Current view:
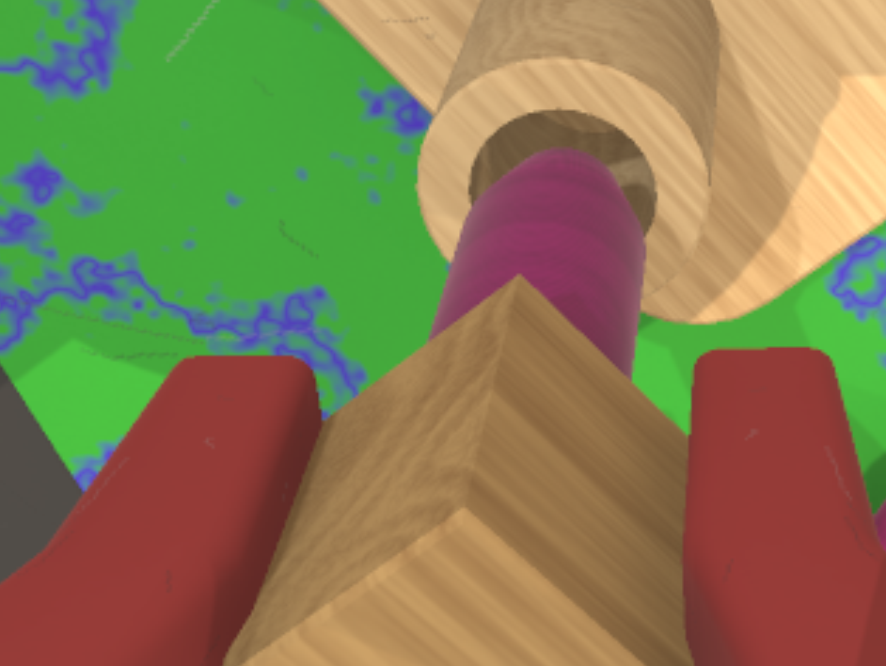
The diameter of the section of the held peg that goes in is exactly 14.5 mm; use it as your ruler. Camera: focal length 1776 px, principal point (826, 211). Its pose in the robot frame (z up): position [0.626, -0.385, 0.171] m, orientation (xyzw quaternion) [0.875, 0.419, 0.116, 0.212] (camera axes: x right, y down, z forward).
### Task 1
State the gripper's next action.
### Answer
It's lined up and straight, so push it straight in.
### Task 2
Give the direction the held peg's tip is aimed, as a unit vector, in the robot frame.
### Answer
[-0.01, 0.00, -1.00]
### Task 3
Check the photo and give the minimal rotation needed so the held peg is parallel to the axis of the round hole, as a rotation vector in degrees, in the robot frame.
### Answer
[0, 0, 0]
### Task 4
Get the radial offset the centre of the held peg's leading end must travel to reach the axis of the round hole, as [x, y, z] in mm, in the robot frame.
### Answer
[0.0, -0.3, 0.0]
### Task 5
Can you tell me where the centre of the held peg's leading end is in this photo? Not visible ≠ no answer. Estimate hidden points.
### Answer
(564, 198)
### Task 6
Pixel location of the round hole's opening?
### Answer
(563, 194)
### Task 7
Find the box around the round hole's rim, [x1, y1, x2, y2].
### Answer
[469, 109, 656, 275]
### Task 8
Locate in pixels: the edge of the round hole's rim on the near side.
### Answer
(582, 112)
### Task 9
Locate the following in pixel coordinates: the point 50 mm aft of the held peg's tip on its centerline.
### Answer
(481, 596)
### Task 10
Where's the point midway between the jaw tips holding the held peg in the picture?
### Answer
(512, 447)
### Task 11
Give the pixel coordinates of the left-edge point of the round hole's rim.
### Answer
(470, 173)
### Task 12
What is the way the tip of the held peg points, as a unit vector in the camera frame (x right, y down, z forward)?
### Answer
[-0.03, -0.47, 0.88]
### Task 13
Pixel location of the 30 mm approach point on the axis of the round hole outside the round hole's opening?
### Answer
(517, 394)
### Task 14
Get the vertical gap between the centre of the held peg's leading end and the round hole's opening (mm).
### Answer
1.1 mm
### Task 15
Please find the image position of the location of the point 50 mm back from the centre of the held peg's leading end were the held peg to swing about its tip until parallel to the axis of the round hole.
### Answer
(474, 593)
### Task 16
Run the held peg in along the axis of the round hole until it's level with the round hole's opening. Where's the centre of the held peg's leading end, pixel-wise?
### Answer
(565, 192)
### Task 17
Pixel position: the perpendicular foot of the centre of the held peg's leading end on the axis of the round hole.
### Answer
(561, 200)
